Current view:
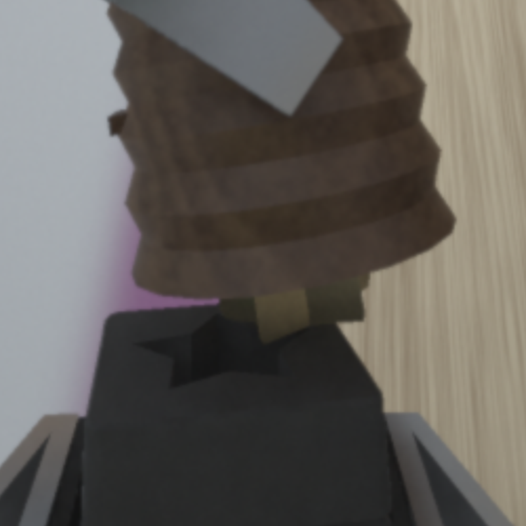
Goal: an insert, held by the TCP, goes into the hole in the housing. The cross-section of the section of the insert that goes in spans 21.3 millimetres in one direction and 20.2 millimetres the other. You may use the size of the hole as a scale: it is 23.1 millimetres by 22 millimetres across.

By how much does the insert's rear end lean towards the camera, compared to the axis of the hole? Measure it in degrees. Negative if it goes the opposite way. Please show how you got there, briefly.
If it were straight, the insert would be seen about 73° from end-on
It's seen about 73° from end-on
Its rear end leans 73 - 73 = 0°
Answer: 0
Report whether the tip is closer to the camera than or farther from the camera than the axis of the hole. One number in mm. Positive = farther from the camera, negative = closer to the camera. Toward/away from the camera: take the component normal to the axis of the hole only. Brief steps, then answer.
Tip at (302, 309), hole at (224, 347)
Gap along the axis ≈ 2.1 mm
Pushed straight in, it lands at (302, 328)
Its miss has a component of 17.1 px farther from the camera
Scale that way ≈ 3.11 px/mm
Offset = 17.1 / 3.11 = 5.5 mm
Answer: 5.5
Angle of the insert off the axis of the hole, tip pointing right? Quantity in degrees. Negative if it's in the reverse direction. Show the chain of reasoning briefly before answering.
Tip at (302, 309)
20 mm back along its center line: (276, 147)
If it were straight, that would be at (294, 146)
The difference has a component of 17.9 px left
At about 7.07 px/mm, that's 17.9 / 7.07 = 2.5 mm
Its rear end leans asin(2.5 / 20) = 7° that way, so its tip points right
Answer: 7
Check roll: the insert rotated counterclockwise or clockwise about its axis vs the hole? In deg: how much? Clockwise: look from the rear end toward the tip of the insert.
1° clockwise
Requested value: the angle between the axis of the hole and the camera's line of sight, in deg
71
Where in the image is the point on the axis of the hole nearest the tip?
(224, 328)
